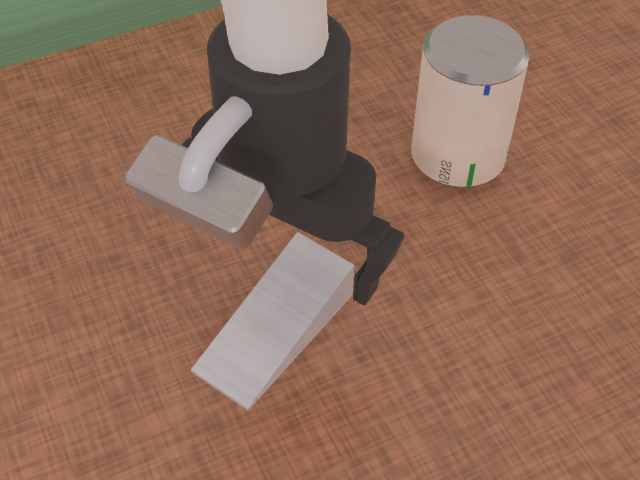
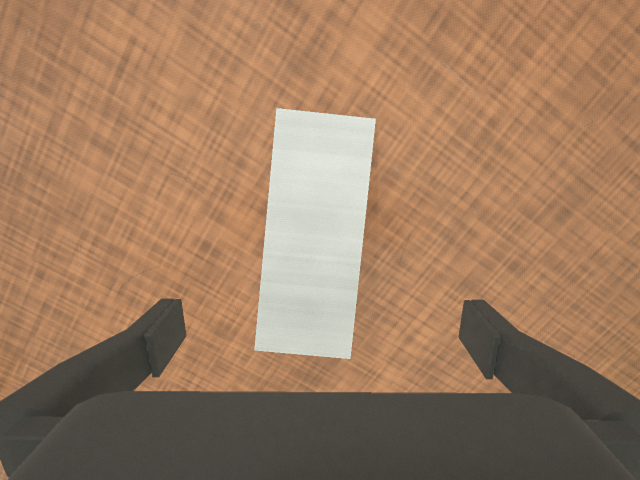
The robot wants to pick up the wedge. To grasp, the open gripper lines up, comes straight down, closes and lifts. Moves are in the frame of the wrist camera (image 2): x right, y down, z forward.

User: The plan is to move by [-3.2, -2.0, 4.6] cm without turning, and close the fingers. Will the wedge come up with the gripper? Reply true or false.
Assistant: true

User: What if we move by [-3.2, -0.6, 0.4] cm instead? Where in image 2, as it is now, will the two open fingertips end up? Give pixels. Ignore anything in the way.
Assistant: [109, 299] and [376, 300]

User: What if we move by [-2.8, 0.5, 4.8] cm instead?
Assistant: [168, 305] and [370, 306]

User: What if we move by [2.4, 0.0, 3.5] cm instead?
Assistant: [260, 301] and [479, 302]
